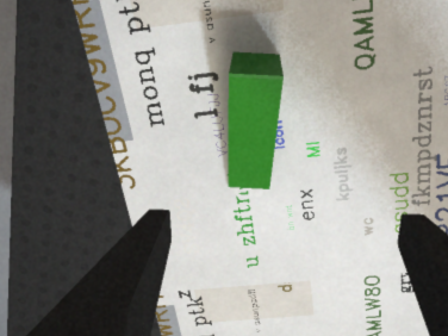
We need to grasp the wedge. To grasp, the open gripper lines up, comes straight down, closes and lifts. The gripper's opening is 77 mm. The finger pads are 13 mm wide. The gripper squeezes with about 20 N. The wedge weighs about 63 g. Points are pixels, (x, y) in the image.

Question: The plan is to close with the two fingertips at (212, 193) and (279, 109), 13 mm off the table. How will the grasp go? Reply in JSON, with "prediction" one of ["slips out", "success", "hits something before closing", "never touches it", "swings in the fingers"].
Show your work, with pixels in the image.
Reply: Way in: a finger hits the wedge at (278, 112).
Answer: {"prediction": "hits something before closing"}
